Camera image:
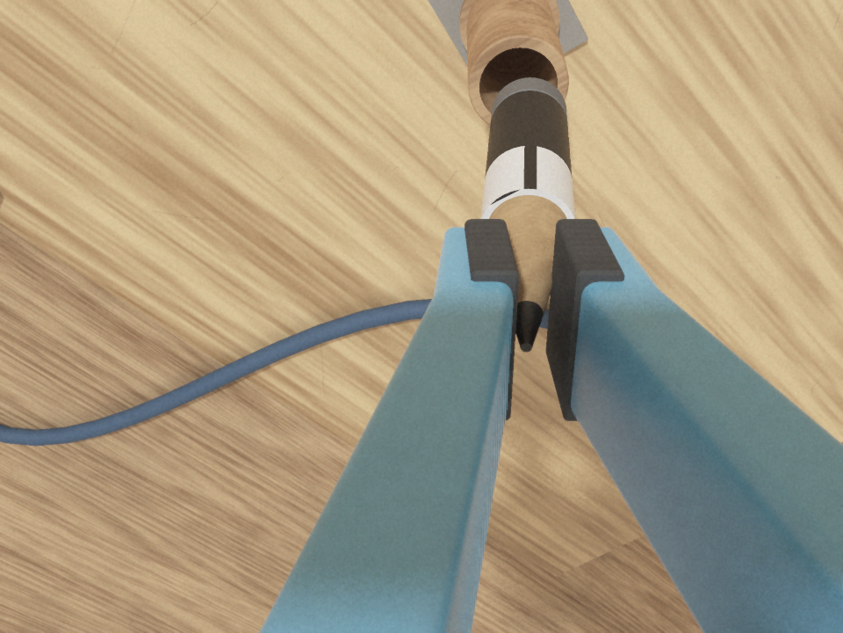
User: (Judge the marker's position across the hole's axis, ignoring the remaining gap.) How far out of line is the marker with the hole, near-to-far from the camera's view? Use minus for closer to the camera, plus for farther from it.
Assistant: +3.0 mm
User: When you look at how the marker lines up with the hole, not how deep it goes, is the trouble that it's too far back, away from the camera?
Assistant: Yes
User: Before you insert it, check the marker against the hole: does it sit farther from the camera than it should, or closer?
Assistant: Farther
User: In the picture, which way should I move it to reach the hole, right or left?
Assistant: left
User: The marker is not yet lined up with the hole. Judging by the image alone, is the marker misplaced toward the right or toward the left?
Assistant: Toward the right
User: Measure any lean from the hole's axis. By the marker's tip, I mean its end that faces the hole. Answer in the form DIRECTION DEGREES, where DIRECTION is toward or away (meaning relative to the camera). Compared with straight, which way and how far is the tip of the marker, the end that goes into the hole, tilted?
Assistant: away 2
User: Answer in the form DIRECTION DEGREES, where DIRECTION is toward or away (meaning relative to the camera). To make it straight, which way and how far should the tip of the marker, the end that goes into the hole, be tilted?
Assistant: toward 2
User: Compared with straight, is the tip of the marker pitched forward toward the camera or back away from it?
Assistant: The tip is pitched back away from the camera.
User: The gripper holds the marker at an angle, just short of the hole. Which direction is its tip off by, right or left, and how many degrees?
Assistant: Right, 4 degrees
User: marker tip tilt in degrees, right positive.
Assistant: 4
